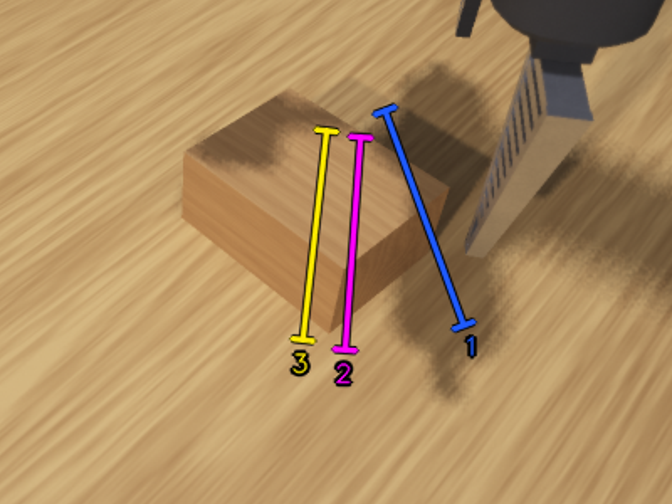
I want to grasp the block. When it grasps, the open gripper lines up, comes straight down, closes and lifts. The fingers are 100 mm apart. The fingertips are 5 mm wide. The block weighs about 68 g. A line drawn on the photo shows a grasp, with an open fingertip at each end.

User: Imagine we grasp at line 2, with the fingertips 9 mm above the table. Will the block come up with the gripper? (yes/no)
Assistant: no
